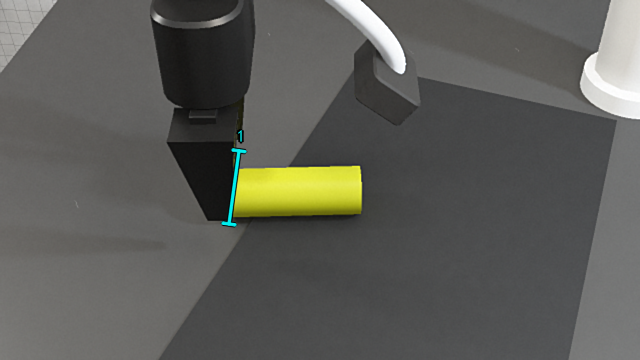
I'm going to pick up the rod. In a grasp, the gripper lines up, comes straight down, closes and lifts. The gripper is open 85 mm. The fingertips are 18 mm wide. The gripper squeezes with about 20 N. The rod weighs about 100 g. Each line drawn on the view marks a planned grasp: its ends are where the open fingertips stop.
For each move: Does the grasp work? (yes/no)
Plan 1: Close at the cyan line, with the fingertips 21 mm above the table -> yes
